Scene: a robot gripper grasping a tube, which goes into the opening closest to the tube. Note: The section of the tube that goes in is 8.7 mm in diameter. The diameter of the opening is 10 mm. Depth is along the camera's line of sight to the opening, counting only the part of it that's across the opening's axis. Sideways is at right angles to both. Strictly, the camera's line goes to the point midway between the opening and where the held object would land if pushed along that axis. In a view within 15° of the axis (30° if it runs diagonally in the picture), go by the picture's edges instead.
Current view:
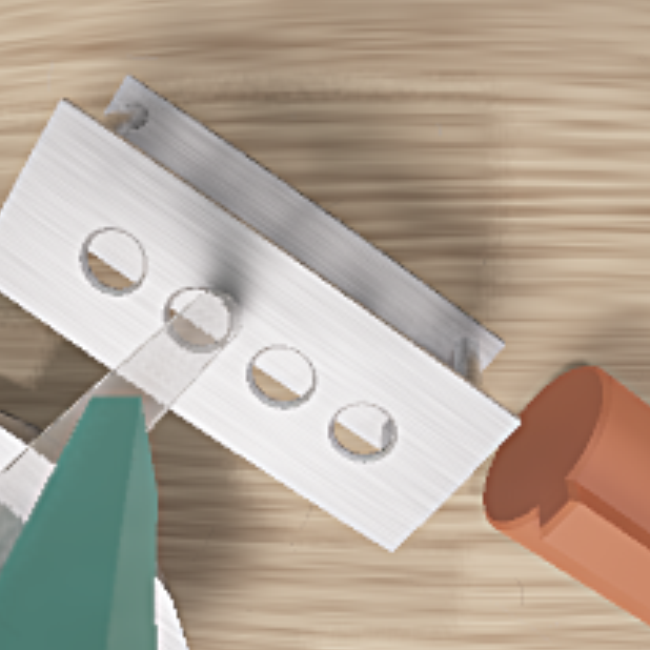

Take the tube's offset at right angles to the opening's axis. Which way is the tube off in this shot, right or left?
It's off to the right.
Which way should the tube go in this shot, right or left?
It should go left.
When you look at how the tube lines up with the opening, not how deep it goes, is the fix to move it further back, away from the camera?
Yes
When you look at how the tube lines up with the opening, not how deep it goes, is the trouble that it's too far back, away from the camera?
No
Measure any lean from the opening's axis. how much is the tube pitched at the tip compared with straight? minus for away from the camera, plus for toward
+6°
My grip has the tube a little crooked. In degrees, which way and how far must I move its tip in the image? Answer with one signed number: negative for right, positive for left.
9°
